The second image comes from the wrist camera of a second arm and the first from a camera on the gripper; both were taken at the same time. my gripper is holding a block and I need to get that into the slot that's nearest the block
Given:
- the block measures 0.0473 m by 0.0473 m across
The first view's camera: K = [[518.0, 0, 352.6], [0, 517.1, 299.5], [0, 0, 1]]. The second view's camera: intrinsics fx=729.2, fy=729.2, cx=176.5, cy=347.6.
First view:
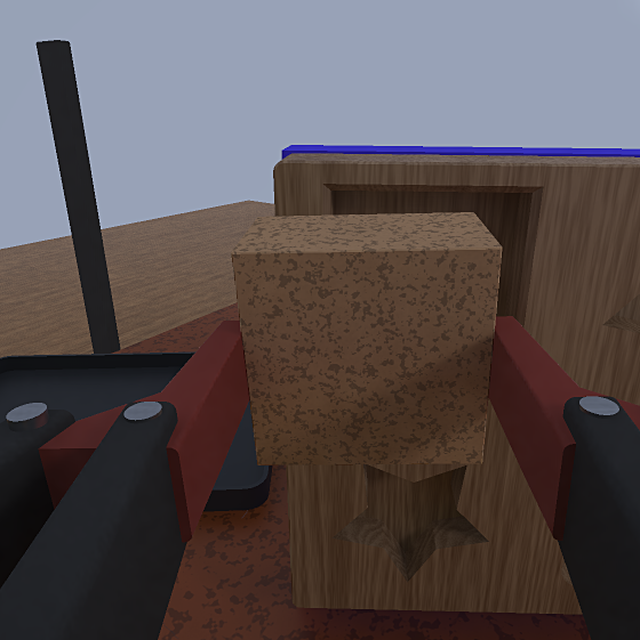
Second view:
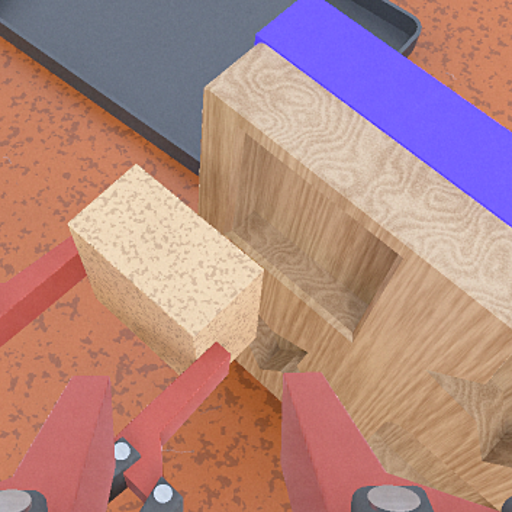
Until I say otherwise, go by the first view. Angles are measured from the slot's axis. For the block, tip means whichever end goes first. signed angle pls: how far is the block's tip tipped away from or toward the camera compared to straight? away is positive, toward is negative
-3°
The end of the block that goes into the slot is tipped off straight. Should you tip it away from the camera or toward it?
away
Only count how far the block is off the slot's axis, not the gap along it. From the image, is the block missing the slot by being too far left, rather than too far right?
Yes
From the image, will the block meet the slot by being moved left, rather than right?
No
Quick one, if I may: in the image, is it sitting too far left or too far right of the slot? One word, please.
left
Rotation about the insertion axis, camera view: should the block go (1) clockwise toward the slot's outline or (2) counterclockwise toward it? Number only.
1
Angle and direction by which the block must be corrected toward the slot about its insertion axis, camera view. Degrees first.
2° clockwise
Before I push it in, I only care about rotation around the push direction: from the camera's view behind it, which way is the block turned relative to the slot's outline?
Counterclockwise
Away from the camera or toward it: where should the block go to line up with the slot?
Away from it
